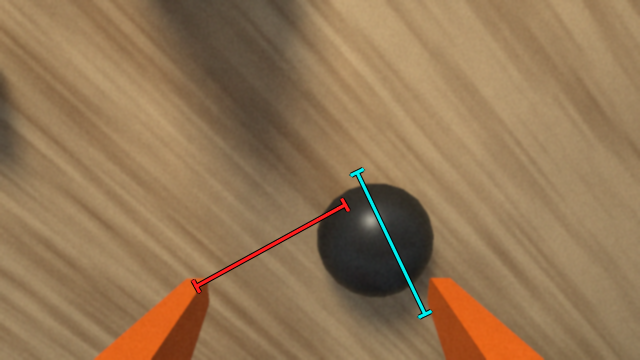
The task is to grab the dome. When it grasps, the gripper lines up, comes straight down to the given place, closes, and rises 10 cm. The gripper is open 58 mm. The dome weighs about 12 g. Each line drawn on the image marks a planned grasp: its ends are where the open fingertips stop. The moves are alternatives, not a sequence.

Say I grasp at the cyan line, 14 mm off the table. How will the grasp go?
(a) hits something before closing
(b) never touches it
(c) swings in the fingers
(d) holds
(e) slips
e

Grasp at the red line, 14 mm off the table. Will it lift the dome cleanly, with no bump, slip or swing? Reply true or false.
false
